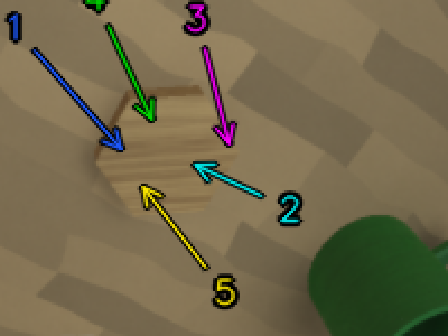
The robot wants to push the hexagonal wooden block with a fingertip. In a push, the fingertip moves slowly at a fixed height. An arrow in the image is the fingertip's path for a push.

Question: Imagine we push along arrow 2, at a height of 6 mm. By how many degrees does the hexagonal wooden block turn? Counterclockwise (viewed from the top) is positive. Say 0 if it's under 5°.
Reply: 0

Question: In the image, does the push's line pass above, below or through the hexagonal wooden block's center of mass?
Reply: Through it

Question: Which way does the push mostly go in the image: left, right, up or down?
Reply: left
